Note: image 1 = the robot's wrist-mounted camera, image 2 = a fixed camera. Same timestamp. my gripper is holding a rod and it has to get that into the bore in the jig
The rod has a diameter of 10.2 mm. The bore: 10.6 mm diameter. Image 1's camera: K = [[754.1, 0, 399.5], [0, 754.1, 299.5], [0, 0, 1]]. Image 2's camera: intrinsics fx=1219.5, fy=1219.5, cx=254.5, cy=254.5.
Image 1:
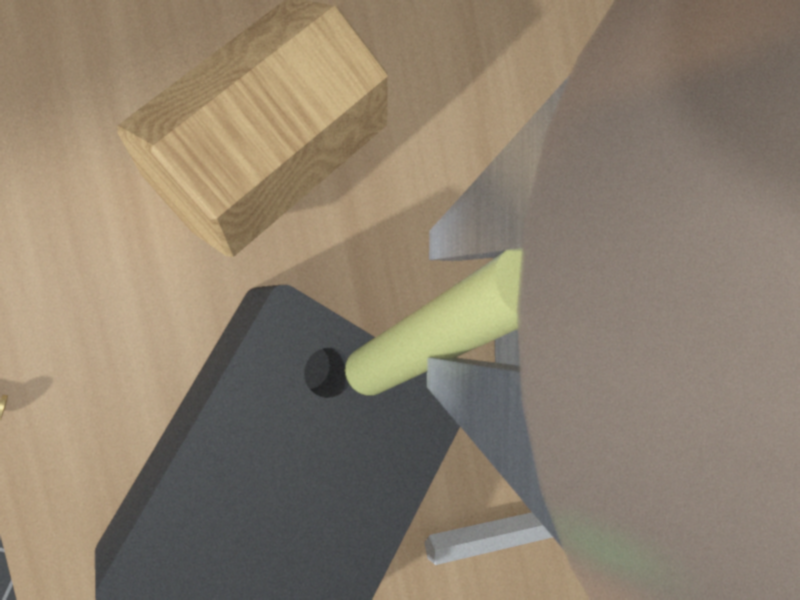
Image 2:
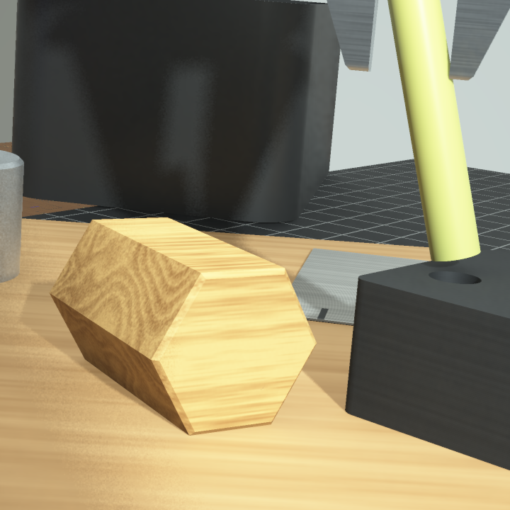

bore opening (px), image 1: (328, 372)
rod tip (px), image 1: (368, 370)
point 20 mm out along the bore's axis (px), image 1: (360, 382)
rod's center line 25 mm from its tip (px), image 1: (415, 345)
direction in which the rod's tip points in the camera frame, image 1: [-0.37, 0.27, 0.89]
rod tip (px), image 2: (455, 255)
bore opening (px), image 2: (454, 277)
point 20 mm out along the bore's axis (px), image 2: (466, 178)
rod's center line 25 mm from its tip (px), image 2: (436, 135)
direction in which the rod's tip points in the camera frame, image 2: [0.19, 0.97, 0.16]
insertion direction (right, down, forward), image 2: [-0.08, 0.97, 0.21]
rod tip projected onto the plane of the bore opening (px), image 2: (454, 269)
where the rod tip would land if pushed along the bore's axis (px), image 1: (364, 369)
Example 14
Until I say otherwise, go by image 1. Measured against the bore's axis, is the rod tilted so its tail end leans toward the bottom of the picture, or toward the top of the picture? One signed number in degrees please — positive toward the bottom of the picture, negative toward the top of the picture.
-15
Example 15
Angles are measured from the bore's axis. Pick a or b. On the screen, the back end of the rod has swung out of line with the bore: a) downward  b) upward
b
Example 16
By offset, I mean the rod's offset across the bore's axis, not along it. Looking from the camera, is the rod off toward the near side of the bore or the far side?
Far side
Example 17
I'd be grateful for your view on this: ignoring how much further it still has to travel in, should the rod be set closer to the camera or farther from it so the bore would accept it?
closer
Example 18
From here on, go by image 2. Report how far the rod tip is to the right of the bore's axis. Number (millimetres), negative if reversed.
-0.4
